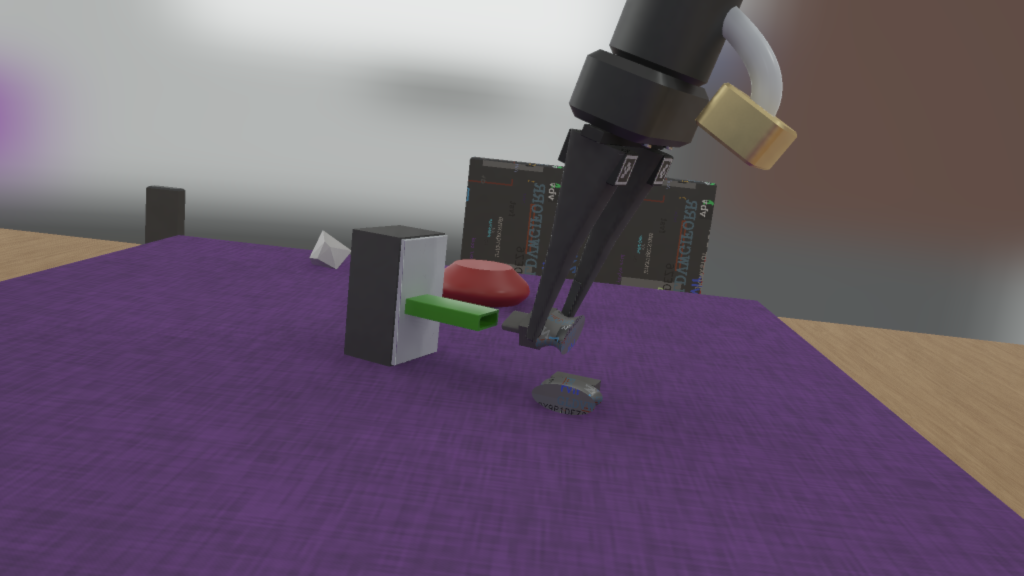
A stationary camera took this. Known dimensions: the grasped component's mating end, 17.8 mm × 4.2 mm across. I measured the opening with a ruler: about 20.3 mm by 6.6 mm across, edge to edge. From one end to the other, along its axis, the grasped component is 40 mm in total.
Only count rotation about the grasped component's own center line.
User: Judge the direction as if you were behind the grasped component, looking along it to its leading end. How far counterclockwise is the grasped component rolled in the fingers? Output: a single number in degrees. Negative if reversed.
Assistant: +19.4
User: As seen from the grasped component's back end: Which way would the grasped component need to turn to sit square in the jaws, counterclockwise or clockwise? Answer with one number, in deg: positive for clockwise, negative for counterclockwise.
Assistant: +19.4
